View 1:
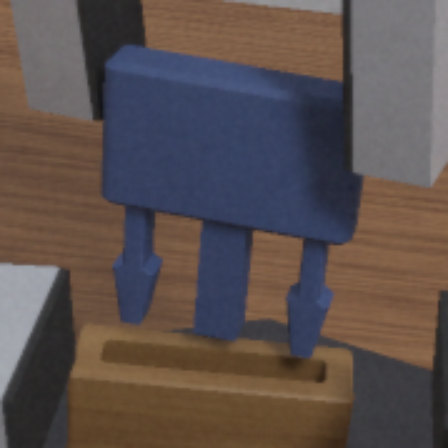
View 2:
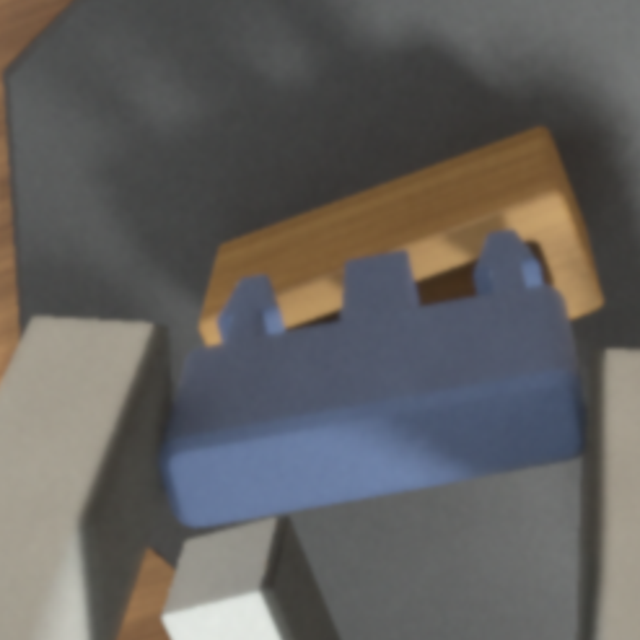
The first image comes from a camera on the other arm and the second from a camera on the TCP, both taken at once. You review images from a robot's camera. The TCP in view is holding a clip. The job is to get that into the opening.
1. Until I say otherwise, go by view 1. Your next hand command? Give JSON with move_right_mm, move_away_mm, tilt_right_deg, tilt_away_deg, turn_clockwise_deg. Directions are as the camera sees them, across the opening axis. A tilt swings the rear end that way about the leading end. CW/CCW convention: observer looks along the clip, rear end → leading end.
{"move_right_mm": -0.2, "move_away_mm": -5.5, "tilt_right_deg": 0, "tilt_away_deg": 0, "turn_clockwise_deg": -10}

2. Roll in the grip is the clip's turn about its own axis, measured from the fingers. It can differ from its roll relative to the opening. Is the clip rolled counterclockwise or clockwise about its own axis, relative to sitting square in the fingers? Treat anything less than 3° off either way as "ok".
counterclockwise

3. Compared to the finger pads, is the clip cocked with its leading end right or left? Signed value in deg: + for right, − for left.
-5

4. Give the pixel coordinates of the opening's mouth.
[215, 361]

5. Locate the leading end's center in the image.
[218, 330]

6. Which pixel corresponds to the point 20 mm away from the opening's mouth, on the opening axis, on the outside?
[225, 245]

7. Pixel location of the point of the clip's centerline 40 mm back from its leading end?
[239, 89]

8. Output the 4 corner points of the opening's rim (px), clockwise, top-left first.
[105, 339], [326, 360], [326, 383], [99, 362]

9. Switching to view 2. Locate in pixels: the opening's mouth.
[400, 315]

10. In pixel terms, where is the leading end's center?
[382, 278]

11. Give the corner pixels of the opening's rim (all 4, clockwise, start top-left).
[244, 342], [537, 236], [557, 287], [267, 392]

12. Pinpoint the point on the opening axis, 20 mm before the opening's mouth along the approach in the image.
[399, 391]

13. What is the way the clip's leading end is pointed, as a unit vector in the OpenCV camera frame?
[-0.03, -0.39, 0.92]

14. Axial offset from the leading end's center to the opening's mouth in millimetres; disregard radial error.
2 mm

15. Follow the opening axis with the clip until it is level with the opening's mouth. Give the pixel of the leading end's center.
[382, 271]

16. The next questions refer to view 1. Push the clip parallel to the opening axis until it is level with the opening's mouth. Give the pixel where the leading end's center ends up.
[217, 341]

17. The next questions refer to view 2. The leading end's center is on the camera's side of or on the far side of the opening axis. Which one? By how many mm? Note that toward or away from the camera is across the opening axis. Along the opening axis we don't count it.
camera's side, 5 mm

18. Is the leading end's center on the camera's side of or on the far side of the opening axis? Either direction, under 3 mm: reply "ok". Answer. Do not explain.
camera's side
